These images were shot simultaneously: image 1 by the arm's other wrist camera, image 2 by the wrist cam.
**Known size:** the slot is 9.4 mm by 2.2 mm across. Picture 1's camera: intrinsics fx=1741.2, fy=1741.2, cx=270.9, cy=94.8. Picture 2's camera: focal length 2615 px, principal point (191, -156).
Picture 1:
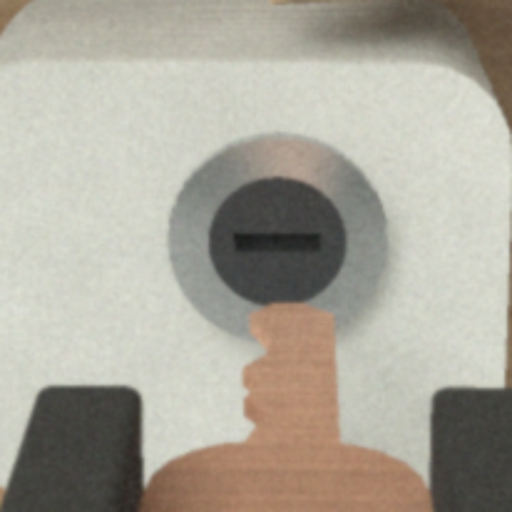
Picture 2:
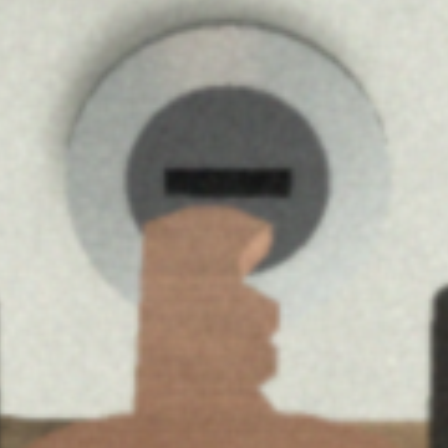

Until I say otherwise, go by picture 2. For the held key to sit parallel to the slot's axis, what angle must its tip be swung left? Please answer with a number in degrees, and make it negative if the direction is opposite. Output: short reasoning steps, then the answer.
Tip at (211, 220)
30 mm back along its center line: (212, 422)
If it were straight, that would be at (210, 421)
The difference has a component of 2.3 px right
At about 17.7 px/mm, that's 2.3 / 17.7 = 0.1 mm
Its rear end leans asin(0.1 / 30) = 0° that way
Final answer: 0
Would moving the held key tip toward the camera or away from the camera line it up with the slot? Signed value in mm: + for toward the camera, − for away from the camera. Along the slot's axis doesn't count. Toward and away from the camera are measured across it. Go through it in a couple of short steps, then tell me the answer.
Picture 2: tip at (211, 220), slot at (227, 182)
Picture 1: tip at (288, 311), slot at (277, 242)
Let g be the gap along the axis, d the offset away from picture 2's camera, and s the offset to the right in picture 2
s ≈ -1.2 mm
In picture 2 it looks 2.5 mm out along the axis: 0.36 g + 0.93 d + 0.01 s = 2.5
In picture 1 it looks 6.9 mm out along the axis: 0.35 g - 0.94 d + 0.02 s = 6.9
Solving: g = 13.3 mm, d = -2.4 mm
Final answer: -2.4
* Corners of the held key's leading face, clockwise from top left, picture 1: (275, 302), (301, 302), (301, 319), (275, 319)
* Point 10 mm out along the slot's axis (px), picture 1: (277, 276)
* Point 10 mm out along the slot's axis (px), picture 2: (228, 235)
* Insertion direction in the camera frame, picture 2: [0.01, -0.24, 0.97]
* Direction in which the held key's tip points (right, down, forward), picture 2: [0.00, -0.24, 0.97]
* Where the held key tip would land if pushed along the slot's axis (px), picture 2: (211, 150)
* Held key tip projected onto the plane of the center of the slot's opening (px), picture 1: (288, 263)
